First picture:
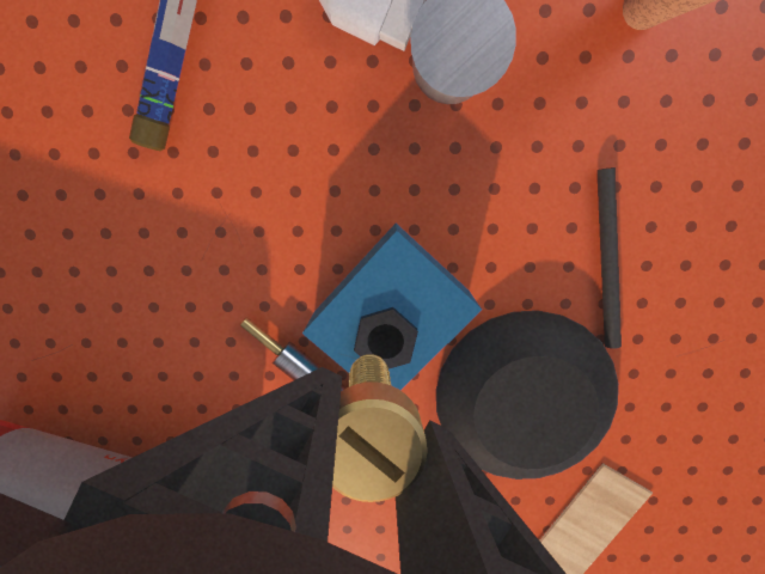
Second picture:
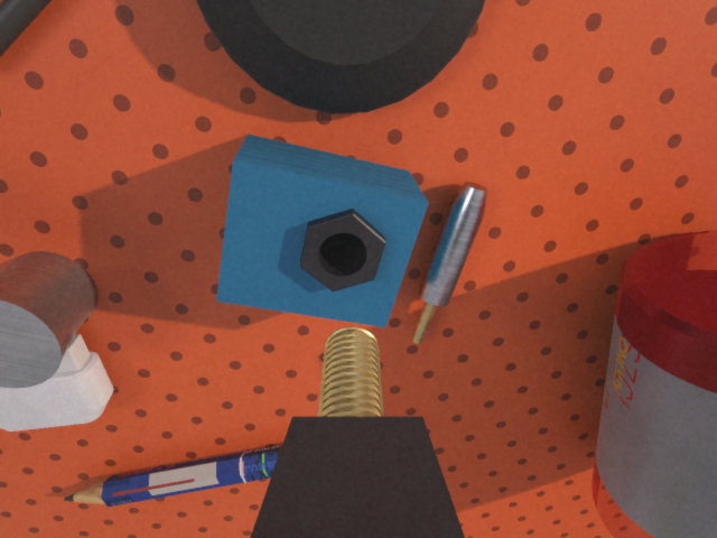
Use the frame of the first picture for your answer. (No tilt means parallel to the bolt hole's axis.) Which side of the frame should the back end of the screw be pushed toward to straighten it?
Left
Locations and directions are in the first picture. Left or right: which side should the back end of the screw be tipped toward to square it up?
Left
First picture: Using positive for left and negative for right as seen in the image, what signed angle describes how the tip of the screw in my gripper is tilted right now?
3°
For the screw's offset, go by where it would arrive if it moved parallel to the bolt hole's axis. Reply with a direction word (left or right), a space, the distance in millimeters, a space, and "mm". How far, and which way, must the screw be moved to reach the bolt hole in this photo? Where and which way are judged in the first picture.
right 3.9 mm
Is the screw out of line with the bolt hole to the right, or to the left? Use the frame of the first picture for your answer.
left
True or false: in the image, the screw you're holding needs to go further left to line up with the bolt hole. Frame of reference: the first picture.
False
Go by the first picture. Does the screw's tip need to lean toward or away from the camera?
It needs to lean toward the camera.
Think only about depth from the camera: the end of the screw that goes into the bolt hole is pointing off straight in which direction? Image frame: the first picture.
Away from the camera
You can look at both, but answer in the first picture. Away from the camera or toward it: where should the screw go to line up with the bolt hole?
Away from it
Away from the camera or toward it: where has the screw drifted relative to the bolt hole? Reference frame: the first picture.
Toward it
